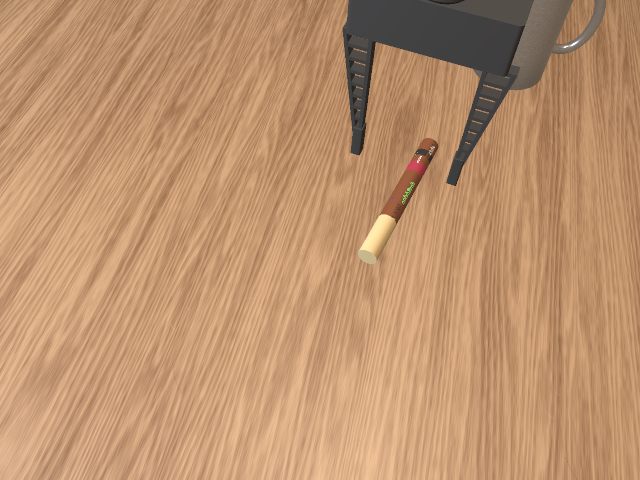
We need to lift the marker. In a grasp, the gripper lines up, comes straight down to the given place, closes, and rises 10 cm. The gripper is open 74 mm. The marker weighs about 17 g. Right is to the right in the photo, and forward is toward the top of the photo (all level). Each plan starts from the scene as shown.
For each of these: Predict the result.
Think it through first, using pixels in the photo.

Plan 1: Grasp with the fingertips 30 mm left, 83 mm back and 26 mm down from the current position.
Open fingertips: [324, 251] and [414, 282]
Their height above the table: 8 mm
Way in: clear.
Between the pads: nothing. They close 4 mm to the side of it.
Answer: The fingers miss it, and close on air.

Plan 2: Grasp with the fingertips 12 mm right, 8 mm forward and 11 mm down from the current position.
Open fingertips: [374, 154] and [457, 180]
Their height above the table: 23 mm
Way in: clear.
Between the pads: nothing. They close 7 mm short of it.
Answer: The fingers miss it, and close on air.

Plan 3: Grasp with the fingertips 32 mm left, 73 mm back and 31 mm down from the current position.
Open fingertips: [322, 243] and [410, 274]
Their height above the table: 4 mm
Way in: clear.
The fingers overlap it by 12 mm from their tips.
Width at the pads: 16 mm
Once gripped, the pads press on it head-on.
Weight: about 17 g
Center of mass: [400, 197], 69 mm horizontally from the middle of where it's gripped
The pads can hold that.
Answer: It's held firmly, and lifts cleanly.
